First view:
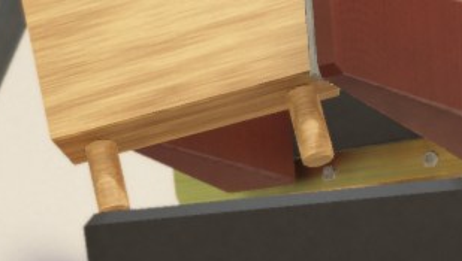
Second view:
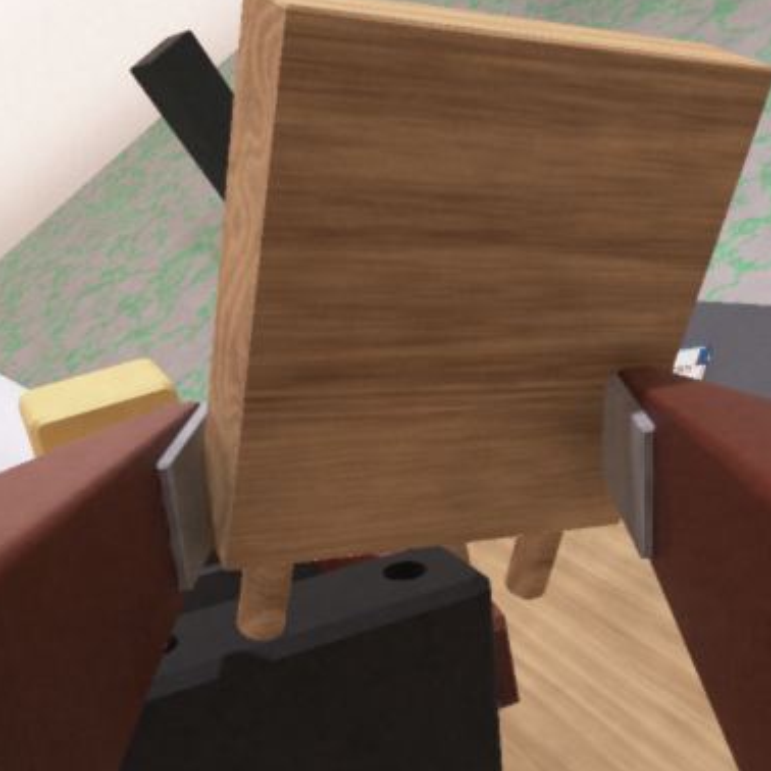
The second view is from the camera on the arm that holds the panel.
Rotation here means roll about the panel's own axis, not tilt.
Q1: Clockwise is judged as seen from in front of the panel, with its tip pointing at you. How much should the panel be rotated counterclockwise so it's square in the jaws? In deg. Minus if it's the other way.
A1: 24
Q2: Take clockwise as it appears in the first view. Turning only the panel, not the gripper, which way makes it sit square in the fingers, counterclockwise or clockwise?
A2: Counterclockwise
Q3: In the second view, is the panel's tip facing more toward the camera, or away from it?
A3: Away
